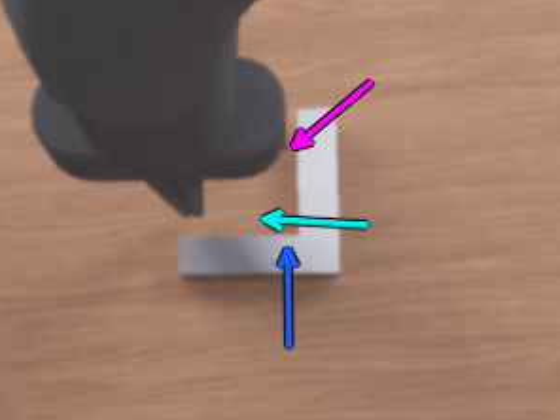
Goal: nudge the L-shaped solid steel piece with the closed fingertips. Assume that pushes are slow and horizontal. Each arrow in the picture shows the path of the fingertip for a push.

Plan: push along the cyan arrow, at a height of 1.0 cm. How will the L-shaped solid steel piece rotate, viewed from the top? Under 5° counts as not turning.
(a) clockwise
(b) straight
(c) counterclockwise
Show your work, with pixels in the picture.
The push goes from (365, 225) to (264, 219).
In the picture, it goes mostly left.
The center of mass is at (286, 220).
The push's line passes through the center of mass.
Pushing left, through the center of mass, slides it with almost no turn.
Answer: b
